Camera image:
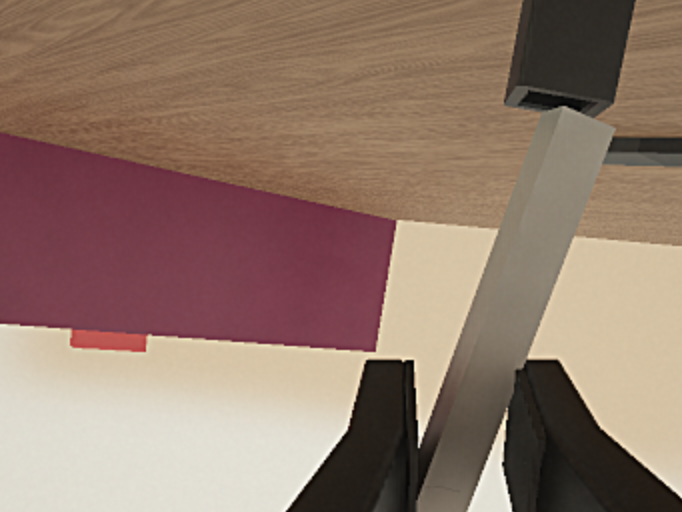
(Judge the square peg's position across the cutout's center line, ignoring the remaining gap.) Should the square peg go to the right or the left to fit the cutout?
It should go to the left.
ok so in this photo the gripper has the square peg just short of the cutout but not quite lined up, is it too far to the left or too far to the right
too far to the right
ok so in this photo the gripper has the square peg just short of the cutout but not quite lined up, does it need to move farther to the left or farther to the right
farther to the left
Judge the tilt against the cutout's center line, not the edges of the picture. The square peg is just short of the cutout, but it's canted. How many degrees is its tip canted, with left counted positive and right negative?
-10°
